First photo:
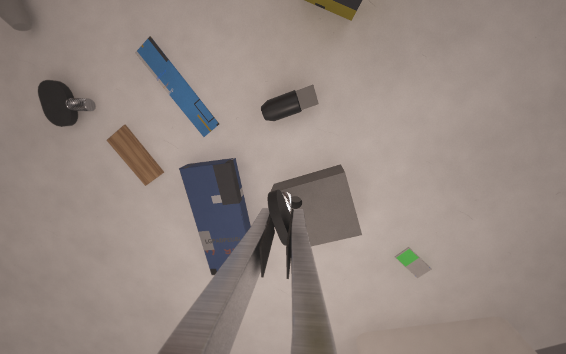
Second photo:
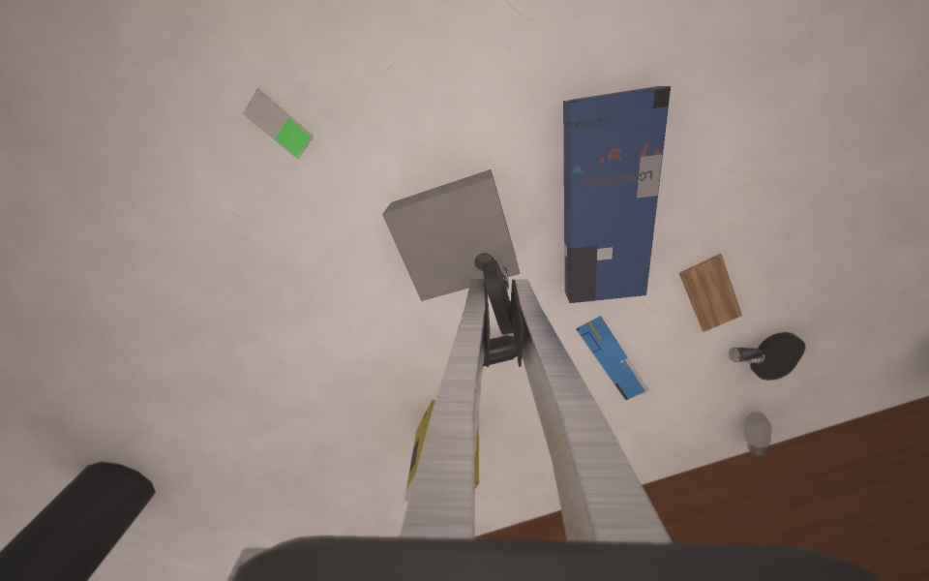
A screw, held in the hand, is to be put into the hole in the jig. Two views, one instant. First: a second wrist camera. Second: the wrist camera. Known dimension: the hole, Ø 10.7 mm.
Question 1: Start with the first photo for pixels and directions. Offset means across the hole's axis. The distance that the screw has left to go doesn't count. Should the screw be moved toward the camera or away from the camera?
away from the camera

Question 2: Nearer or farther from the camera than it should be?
nearer

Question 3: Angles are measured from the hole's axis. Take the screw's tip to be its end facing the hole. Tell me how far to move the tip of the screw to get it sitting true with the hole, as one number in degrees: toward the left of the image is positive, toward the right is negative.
-2°

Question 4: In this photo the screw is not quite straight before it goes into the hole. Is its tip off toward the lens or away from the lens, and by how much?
Toward the lens, 2°

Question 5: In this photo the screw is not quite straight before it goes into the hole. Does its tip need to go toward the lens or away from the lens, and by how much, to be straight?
Away from the lens, 2°

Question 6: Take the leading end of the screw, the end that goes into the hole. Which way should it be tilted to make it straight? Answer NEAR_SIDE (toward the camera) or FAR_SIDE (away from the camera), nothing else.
FAR_SIDE

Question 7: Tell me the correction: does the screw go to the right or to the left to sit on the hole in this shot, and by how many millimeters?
To the right, 8.3 millimeters

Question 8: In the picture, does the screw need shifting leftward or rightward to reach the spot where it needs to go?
It needs shifting rightward.

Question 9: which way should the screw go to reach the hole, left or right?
right
